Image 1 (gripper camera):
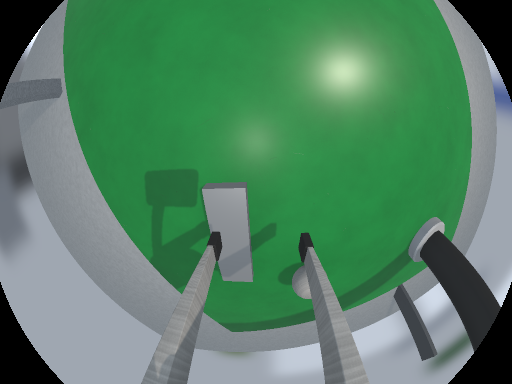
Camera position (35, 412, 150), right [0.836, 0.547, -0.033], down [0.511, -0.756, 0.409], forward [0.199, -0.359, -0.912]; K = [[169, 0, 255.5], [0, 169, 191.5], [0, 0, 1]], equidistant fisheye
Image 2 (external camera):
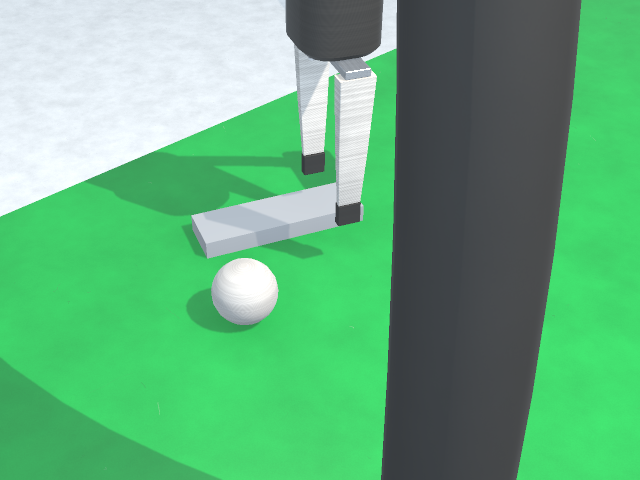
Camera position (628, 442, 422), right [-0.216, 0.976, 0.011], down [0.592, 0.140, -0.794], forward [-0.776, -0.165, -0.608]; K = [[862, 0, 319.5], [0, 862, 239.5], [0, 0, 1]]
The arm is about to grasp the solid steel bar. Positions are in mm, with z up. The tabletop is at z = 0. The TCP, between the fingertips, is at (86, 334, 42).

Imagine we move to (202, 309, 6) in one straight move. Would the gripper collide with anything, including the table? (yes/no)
yes
